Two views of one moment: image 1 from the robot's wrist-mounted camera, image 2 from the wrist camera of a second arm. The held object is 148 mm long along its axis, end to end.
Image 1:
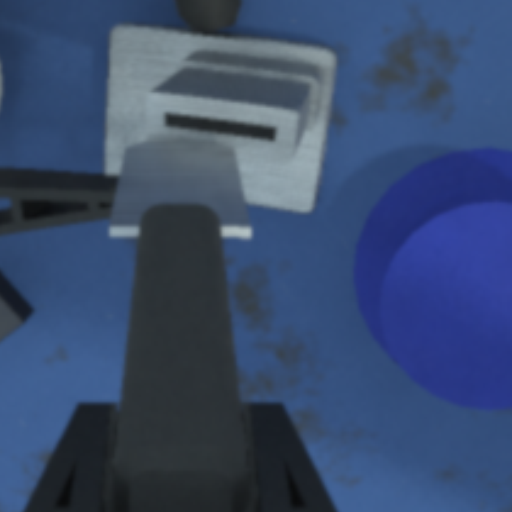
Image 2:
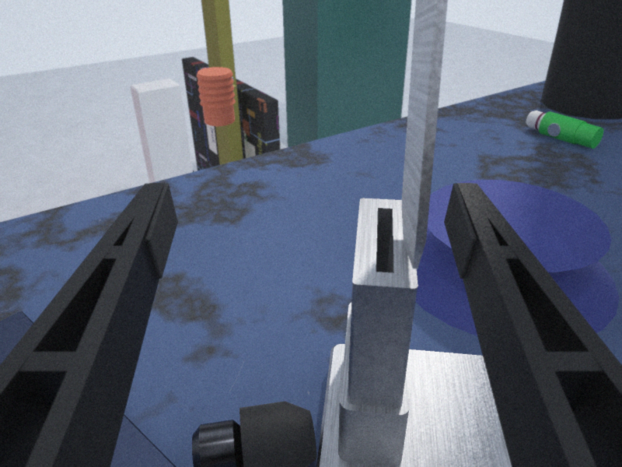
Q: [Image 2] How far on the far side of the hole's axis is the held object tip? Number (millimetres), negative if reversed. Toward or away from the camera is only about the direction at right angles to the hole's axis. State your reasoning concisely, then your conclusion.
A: Image 2: tip at (409,252), hole at (385,237)
Image 1: tip at (179,143), hole at (219,126)
Let g be the gap along the axis, d the offset away from image 2's camera, and s the offset to the right in image 2
s ≈ 6.3 mm
In image 2 it looks -3.2 mm out along the axis: 0.84 g + 0.54 d - 0.02 s = -3.2
In image 1 it looks -5.4 mm across the axis (right is positive): 0.88 d + 0.47 s = -5.4
Solving: g = 2.4 mm, d = -9.5 mm
So: -9.5
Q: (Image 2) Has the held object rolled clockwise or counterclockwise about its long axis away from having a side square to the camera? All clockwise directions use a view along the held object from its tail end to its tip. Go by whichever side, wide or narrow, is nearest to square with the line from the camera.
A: counterclockwise
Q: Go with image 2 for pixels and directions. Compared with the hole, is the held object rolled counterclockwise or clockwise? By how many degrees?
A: 3° counterclockwise
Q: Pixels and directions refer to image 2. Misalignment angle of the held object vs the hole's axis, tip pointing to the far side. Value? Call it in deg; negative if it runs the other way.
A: -13
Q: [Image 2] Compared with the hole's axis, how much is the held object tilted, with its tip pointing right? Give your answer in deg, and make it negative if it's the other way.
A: 2
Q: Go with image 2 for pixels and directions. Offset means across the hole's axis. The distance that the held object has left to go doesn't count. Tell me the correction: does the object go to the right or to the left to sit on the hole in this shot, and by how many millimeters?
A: To the left, 6.3 millimeters
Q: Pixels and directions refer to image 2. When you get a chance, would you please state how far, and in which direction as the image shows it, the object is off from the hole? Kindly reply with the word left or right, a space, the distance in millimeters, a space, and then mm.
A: right 6.3 mm
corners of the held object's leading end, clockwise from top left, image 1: (143,141), (215,142), (215,145), (143,145)
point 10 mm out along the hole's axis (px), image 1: (212,135)
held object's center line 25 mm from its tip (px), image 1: (179,171)
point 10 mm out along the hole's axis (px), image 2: (387,202)
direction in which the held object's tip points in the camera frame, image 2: [-0.01, 0.94, 0.33]
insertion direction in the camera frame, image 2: [0.01, 0.84, 0.54]
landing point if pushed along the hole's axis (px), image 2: (408,261)
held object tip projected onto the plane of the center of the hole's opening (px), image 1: (181,141)
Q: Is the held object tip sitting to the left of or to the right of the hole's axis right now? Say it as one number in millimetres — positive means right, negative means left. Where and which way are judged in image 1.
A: -10.2
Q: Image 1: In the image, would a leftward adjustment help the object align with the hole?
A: No
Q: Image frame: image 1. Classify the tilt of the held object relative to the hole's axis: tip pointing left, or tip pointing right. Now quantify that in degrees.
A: 13° left
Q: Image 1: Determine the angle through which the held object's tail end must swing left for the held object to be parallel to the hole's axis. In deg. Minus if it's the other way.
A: 13
